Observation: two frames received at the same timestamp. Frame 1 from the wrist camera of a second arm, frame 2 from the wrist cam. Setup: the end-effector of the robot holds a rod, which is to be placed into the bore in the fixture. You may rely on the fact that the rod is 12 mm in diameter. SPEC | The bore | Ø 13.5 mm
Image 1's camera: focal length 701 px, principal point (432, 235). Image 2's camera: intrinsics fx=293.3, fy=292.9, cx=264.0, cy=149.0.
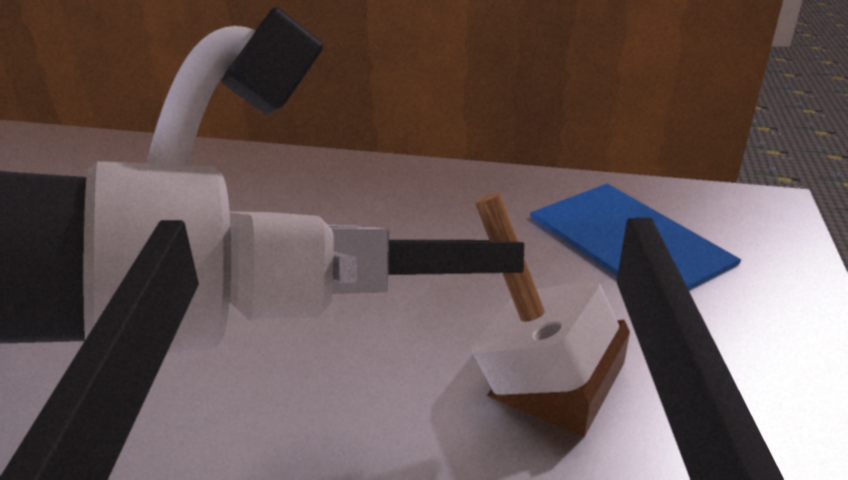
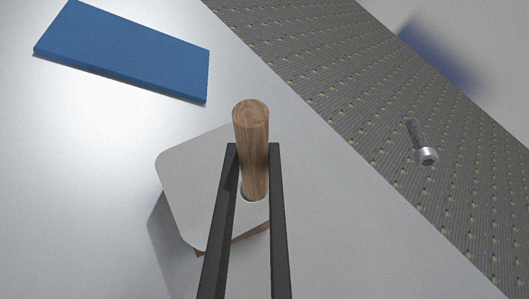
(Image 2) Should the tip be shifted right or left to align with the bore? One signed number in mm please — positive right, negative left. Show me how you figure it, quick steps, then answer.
Tip at (255, 189), bore at (252, 189)
Gap along the axis ≈ 11.8 mm
Pushed straight in, it lands at (256, 196)
Its miss has a component of 3.4 px right
Scale that way ≈ 1.87 px/mm
Offset = 3.4 / 1.87 = 1.8 mm
Answer: -1.8
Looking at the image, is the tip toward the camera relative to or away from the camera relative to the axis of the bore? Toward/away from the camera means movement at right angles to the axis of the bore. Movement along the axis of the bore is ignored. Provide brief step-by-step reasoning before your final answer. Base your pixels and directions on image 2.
Image 2: tip at (255, 189), bore at (252, 189)
Image 1: tip at (532, 315), bore at (546, 330)
Let g be the gap along the axis, d the offset away from image 2's camera, and s the offset to the right in image 2
s ≈ 1.8 mm
In image 2 it looks -0.4 mm out along the axis: 0.32 g + 0.95 d - 0.02 s = -0.4
In image 1 it looks 9.1 mm out along the axis: 0.9 g + 0.22 d - 0.37 s = 9.1
Solving: g = 11.9 mm, d = -4.4 mm
Answer: toward
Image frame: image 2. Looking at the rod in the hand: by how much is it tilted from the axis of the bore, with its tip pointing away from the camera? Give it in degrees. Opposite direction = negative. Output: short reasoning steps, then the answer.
Tip at (255, 189)
50 mm back along its center line: (251, 130)
If it were straight, that would be at (252, 143)
The difference has a component of 12.8 px away from the camera
At about 2.54 px/mm, that's 12.8 / 2.54 = 5.0 mm
Its back end leans asin(5.0 / 50) = 6° that way, so its tip points toward the camera
Answer: -6
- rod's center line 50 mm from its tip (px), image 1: (495, 218)
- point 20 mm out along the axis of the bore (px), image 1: (529, 295)
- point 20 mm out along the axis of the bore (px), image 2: (250, 175)
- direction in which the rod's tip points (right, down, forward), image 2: [0.00, 0.53, 0.85]
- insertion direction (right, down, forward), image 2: [0.00, 0.44, 0.90]
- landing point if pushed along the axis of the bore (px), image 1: (542, 336)
